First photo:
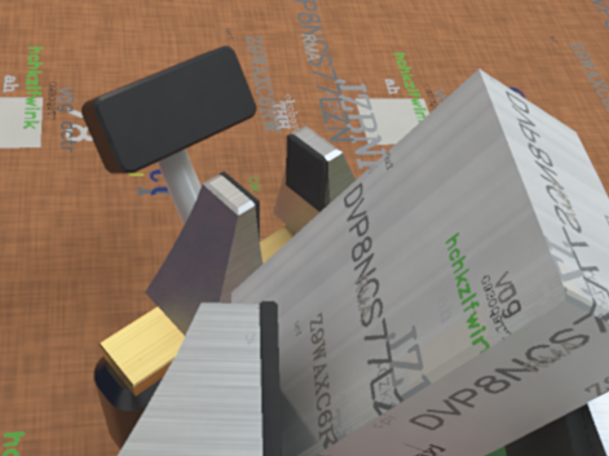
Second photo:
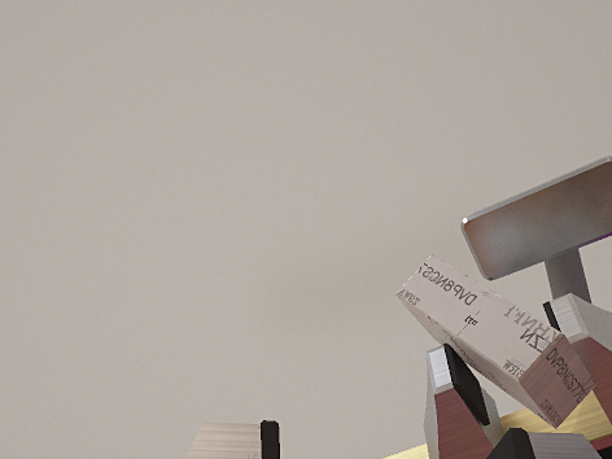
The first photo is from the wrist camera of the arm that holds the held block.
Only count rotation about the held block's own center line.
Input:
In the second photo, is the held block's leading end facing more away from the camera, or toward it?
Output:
toward

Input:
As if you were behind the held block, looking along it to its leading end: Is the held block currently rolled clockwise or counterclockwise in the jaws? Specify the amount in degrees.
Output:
clockwise, 31°

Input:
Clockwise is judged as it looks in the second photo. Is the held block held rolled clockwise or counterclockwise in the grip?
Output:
counterclockwise

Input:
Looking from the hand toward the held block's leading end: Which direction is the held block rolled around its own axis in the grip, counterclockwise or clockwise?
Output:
clockwise
